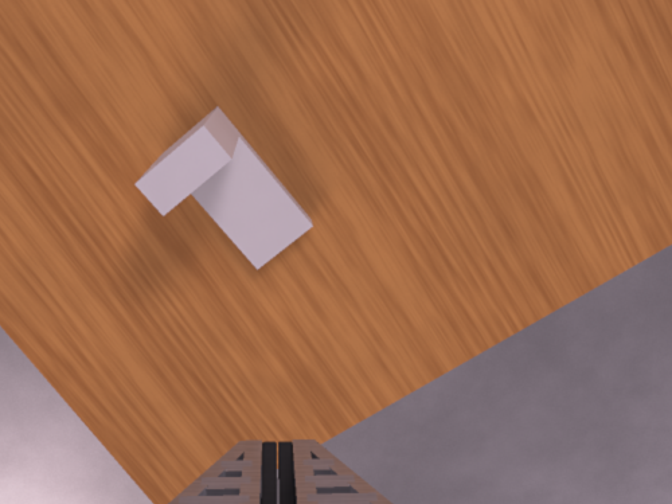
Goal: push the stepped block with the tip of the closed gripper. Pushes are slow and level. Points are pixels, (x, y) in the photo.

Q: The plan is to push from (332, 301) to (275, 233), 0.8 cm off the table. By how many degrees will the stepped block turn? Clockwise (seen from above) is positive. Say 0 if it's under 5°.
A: 0
